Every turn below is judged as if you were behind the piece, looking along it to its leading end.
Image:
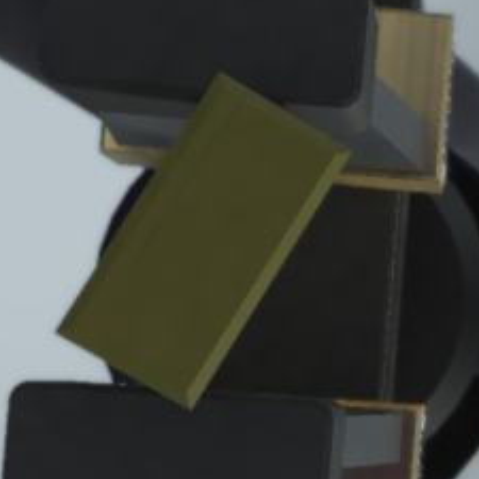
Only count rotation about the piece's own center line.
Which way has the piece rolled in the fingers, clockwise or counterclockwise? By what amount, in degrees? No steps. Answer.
Counterclockwise, 26.3°
